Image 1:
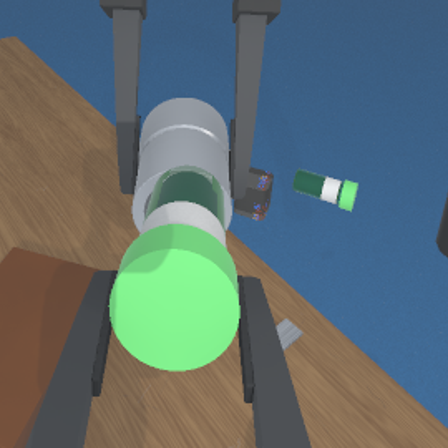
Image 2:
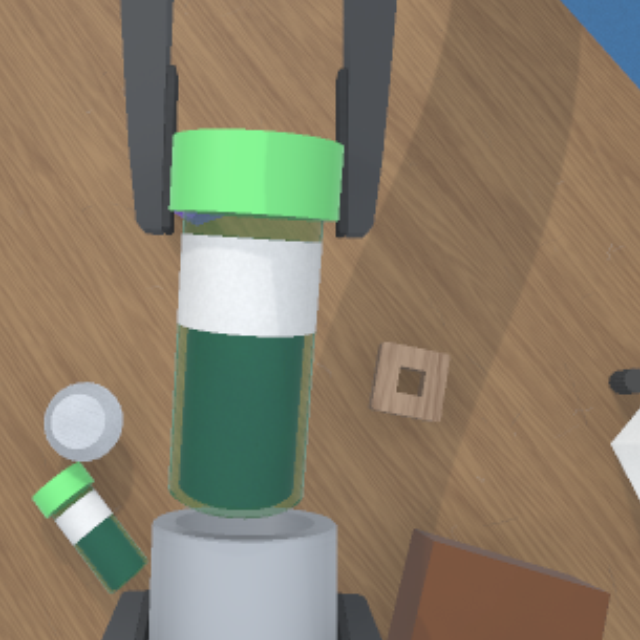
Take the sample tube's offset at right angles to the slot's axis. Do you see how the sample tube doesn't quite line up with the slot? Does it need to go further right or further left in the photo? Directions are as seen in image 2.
It needs to go further right.

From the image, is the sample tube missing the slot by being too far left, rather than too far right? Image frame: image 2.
Yes

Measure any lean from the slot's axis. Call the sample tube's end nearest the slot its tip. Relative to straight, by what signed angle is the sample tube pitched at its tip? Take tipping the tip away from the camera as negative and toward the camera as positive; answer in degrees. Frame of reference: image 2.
-13°

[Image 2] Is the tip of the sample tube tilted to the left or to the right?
The tip is tilted to the left.

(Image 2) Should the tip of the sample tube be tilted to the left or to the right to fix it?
The tip should be tilted to the right.

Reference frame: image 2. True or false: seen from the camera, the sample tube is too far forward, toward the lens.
True

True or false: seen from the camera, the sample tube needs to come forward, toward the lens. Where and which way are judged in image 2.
False

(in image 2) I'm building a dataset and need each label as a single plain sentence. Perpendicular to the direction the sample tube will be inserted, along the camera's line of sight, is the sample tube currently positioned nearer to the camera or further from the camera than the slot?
It is positioned nearer to the camera.
